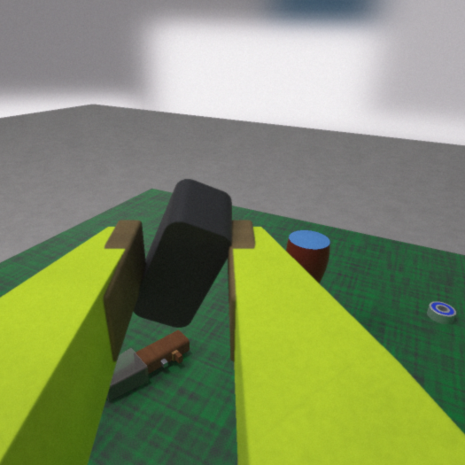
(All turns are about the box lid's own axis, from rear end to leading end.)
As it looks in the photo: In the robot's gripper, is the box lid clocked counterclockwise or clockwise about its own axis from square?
clockwise

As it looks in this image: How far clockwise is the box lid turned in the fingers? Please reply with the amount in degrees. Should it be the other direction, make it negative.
23
